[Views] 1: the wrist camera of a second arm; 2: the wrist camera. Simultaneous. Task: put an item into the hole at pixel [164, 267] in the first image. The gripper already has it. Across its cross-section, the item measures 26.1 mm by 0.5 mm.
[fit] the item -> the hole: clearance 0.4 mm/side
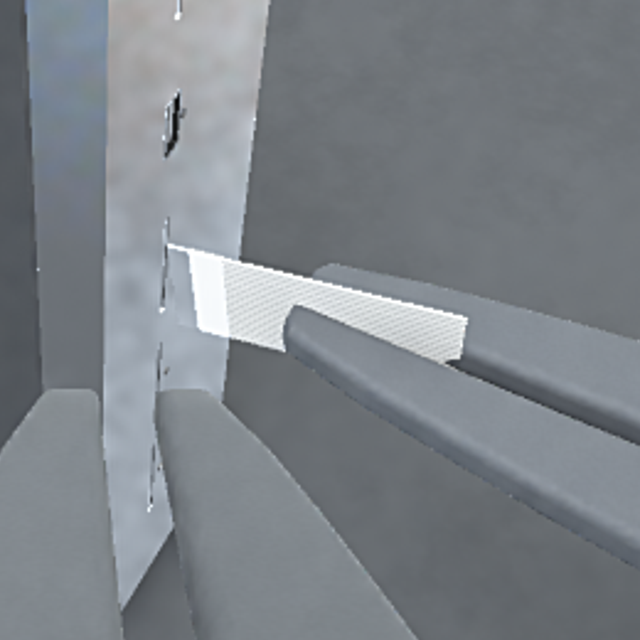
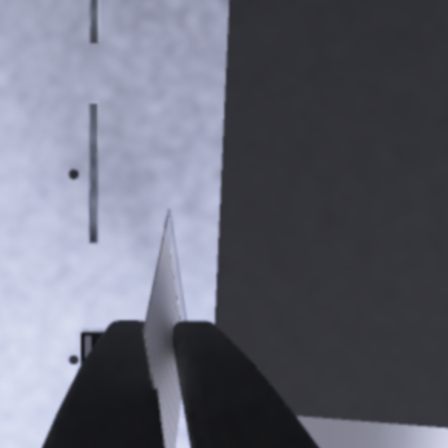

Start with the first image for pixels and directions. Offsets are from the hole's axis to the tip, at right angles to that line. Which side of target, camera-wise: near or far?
Near.
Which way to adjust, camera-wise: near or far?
Far.
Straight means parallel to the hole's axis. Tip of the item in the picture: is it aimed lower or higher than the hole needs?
lower
